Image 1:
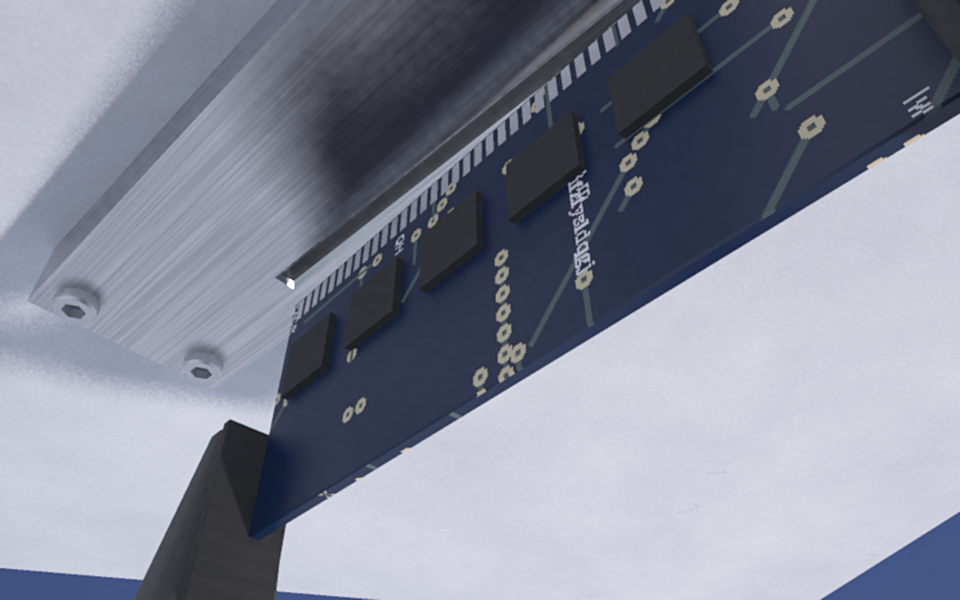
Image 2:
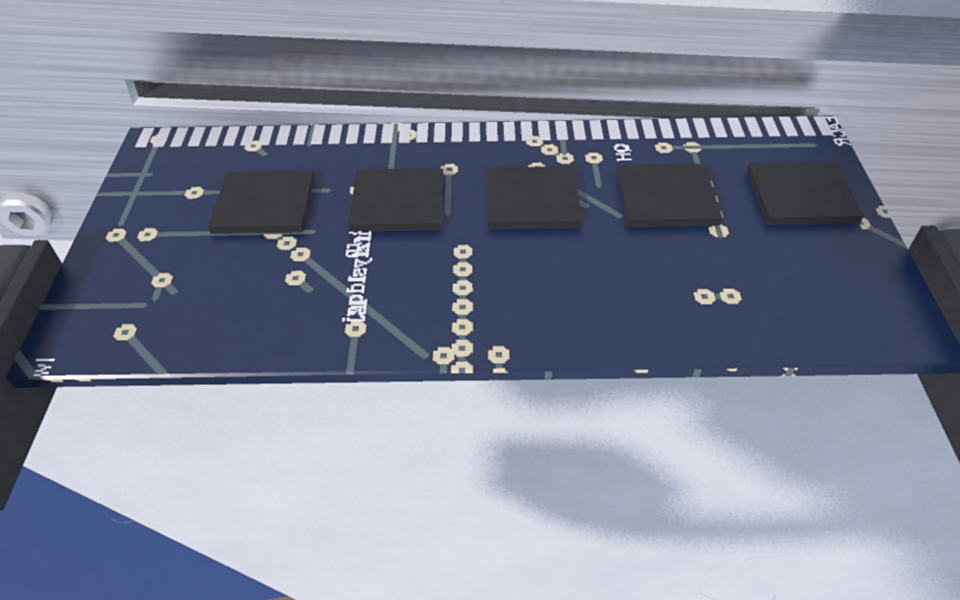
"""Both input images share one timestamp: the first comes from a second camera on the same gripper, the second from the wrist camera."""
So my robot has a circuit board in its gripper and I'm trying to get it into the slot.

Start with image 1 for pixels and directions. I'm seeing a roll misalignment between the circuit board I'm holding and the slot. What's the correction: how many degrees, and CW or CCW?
4° CW
